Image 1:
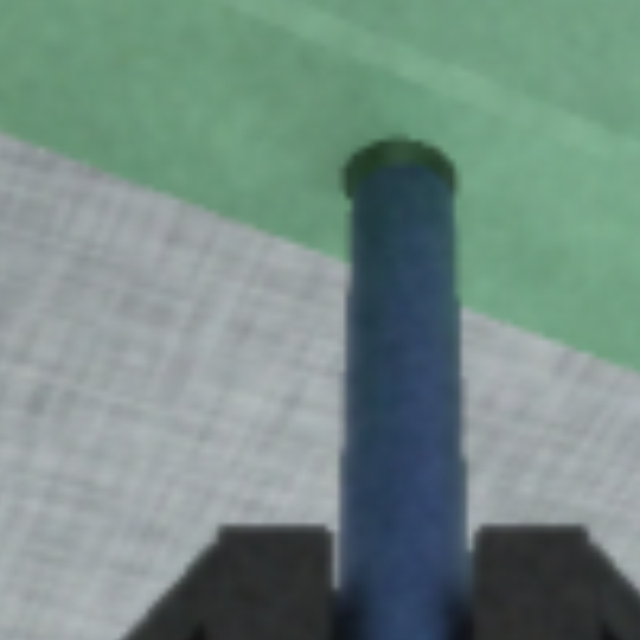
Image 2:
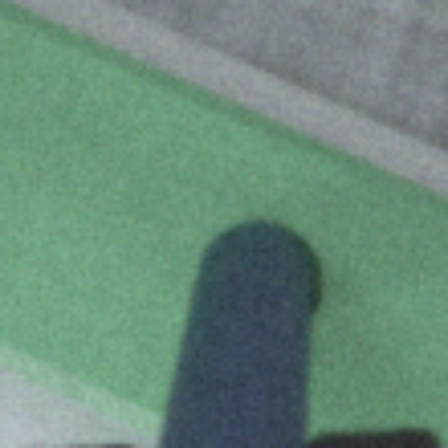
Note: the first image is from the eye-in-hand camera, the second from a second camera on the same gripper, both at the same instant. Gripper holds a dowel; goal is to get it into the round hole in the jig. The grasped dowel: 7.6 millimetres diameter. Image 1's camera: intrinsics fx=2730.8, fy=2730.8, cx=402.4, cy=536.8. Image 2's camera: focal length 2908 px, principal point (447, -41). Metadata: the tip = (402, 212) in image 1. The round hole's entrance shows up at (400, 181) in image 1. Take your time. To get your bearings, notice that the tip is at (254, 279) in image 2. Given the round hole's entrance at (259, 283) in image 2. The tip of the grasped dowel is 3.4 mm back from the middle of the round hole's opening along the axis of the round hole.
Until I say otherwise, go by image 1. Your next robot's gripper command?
Tilt the dowel's rear end 20° away from the viewer, pivoting on its tip. Then push it straight in.
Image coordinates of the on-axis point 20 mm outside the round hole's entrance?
(392, 387)
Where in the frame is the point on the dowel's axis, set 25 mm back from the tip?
(402, 374)
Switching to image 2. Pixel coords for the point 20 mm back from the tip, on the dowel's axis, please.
(246, 346)
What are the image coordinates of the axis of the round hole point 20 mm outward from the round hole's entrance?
(254, 231)
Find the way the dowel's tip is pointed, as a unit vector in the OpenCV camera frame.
[-0.04, -0.09, 1.00]
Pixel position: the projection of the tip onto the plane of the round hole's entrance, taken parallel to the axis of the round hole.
(255, 287)
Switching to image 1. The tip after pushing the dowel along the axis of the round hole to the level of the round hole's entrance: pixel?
(404, 179)
